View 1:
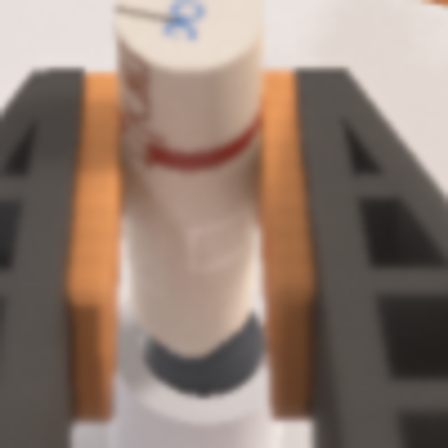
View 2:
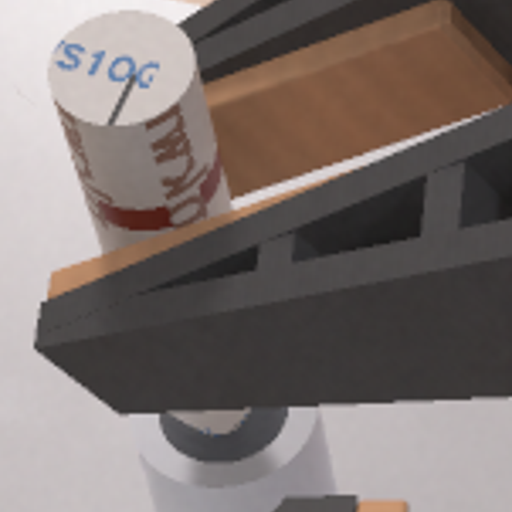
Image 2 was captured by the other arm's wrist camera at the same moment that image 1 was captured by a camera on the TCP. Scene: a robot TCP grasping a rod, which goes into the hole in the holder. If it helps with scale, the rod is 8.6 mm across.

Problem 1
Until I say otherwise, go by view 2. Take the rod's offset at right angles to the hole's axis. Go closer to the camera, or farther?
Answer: Farther.
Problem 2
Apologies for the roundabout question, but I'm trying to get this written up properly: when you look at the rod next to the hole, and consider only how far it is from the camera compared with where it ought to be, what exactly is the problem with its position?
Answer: It's too close to the camera
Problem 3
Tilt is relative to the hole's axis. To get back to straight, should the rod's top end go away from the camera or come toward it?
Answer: Away
